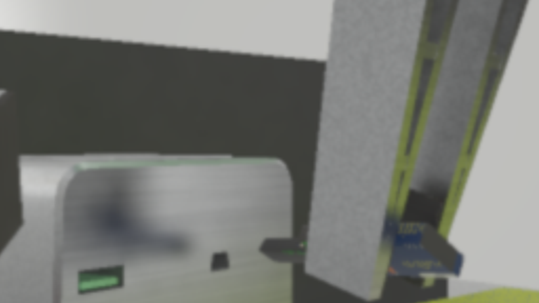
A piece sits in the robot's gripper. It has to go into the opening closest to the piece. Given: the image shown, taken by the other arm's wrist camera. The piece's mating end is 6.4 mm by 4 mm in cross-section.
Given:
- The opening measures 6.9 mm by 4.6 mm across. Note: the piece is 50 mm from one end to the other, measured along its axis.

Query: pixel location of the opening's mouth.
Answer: (220, 261)

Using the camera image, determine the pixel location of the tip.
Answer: (267, 249)

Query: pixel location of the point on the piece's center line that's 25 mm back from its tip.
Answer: (347, 249)

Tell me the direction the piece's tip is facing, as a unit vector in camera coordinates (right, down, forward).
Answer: [-0.74, 0.12, 0.66]

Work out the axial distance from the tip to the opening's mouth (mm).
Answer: 13

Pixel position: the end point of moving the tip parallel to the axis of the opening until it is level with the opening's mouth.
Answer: (225, 245)

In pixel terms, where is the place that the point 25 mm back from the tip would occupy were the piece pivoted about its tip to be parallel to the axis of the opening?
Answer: (354, 256)

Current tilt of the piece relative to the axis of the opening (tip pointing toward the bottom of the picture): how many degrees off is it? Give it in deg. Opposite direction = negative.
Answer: 3

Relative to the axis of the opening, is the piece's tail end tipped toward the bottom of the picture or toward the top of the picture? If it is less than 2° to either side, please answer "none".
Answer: up

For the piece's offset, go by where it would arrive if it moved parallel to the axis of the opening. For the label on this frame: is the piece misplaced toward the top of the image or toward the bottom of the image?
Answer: Top

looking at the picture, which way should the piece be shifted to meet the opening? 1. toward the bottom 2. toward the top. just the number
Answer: 1

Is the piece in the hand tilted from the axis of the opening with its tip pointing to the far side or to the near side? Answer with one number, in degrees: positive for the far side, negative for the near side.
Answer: 6

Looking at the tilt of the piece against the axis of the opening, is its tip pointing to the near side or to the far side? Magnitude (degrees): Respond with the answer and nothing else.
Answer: 6° to the far side

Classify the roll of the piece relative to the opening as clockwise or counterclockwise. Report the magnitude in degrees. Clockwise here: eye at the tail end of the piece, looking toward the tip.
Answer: Unclear from this view: probably between 56° clockwise and 28° clockwise. A closer look or another angle would help.
